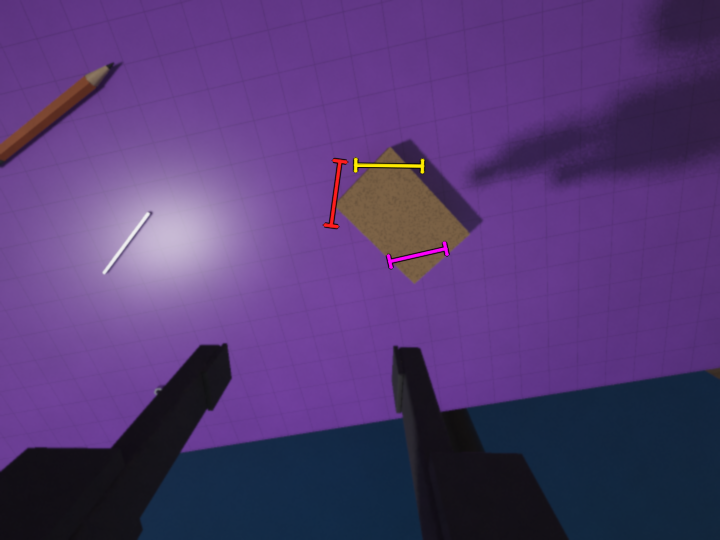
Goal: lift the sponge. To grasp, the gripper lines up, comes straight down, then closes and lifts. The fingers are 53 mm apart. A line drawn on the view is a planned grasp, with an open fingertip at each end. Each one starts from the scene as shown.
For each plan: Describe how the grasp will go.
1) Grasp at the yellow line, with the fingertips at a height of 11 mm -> It slips out as the fingers close.
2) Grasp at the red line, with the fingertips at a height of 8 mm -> It slips out as the fingers close.
